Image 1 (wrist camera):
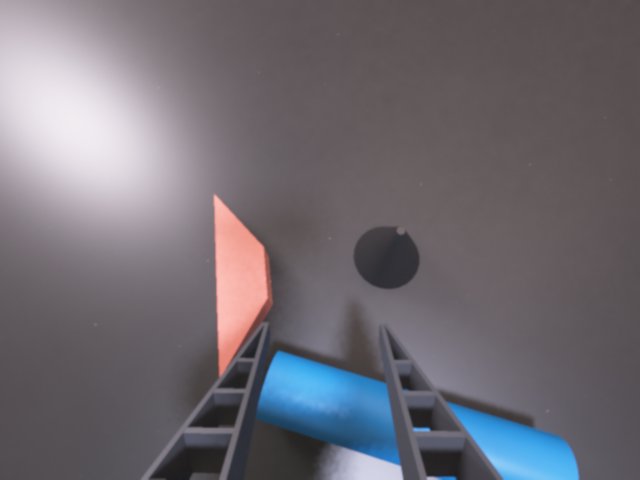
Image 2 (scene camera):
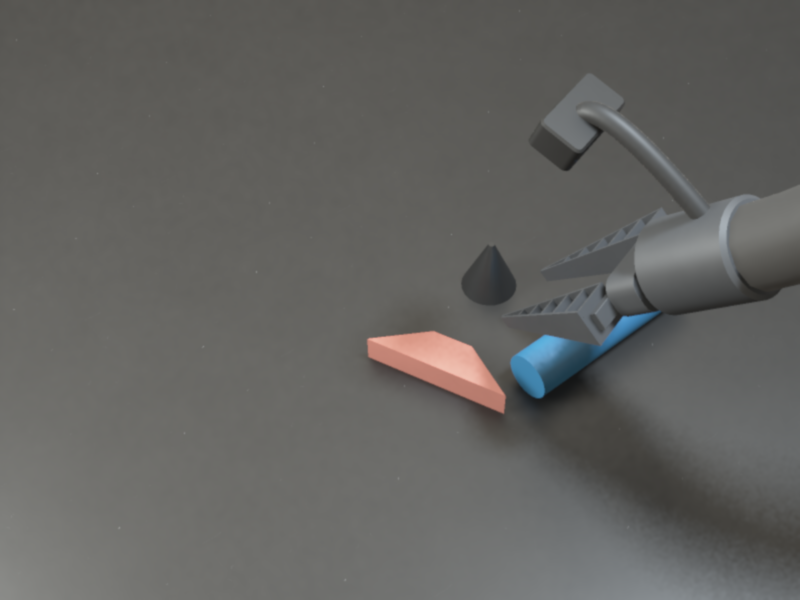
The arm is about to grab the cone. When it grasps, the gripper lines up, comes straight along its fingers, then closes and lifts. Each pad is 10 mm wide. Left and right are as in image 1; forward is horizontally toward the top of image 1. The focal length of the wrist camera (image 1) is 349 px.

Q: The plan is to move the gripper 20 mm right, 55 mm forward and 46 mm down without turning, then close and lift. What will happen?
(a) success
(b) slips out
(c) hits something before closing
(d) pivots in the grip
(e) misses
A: c

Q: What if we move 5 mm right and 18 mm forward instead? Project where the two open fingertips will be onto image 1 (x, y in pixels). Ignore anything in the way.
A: [280, 294] and [386, 295]

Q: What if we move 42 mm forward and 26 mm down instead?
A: [279, 263] and [368, 263]

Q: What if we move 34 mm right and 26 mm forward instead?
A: [339, 278] and [444, 279]

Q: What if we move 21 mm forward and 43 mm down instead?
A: [281, 303] and [366, 303]

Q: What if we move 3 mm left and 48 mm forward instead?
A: [269, 237] and [368, 237]

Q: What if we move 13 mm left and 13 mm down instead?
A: [248, 332] and [350, 333]

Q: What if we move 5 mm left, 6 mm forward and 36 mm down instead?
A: [271, 326] and [361, 327]
